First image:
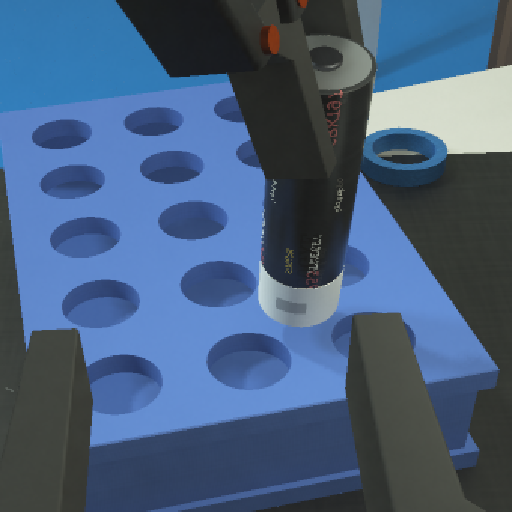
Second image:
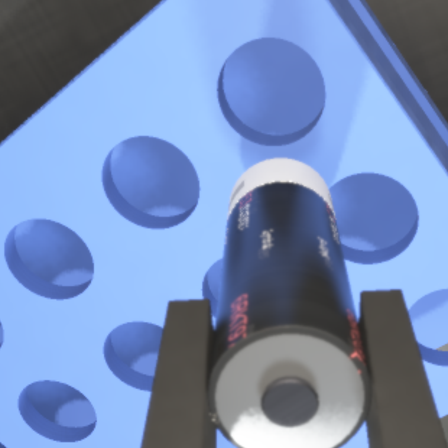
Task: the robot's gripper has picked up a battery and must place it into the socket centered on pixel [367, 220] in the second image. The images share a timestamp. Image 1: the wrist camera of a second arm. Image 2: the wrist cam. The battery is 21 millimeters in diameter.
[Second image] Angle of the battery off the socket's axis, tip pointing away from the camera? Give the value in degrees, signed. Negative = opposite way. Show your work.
If it were straight, the battery would be seen about 27° from end-on
It's seen about 20° from end-on
Its tail end leans 27 - 20 = 7° nearer to the camera, so its tip points further from the camera
So: 7
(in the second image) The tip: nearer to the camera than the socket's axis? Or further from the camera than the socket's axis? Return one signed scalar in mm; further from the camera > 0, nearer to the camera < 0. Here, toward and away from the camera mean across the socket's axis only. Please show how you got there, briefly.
The second image: tip at (280, 208), socket at (367, 220)
The first image: tip at (298, 297), socket at (248, 360)
Let g be the gap along the axis, d the offset away from the second image's camera, and s the offset to the right in the second image
s ≈ -18.4 mm
In the second image it looks -1.4 mm out along the axis: 0.44 g + 0.89 d + 0.11 s = -1.4
In the first image it looks 16.3 mm out along the axis: 0.74 g + 0.34 d - 0.58 s = 16.3
Solving: g = 9.4 mm, d = -4.0 mm
So: -4.0
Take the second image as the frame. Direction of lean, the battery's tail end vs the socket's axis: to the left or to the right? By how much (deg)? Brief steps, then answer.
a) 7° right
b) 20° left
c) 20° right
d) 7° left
Tip at (280, 208)
50 mm back along its center line: (286, 324)
If it were straight, that would be at (240, 350)
The difference has a component of 41.7 px to the right
At about 6.63 px/mm, that's 41.7 / 6.63 = 6.3 mm
Its tail end leans asin(6.3 / 50) = 7° that way, so its tip points to the left
So: a
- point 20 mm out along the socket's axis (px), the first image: (248, 299)
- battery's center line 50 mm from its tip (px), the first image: (315, 142)
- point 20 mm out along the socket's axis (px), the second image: (364, 266)
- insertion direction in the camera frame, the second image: [0.13, -0.56, 0.82]
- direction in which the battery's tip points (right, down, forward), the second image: [-0.01, -0.48, 0.88]
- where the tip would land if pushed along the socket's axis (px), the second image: (285, 188)
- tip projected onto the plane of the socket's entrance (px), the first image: (296, 325)
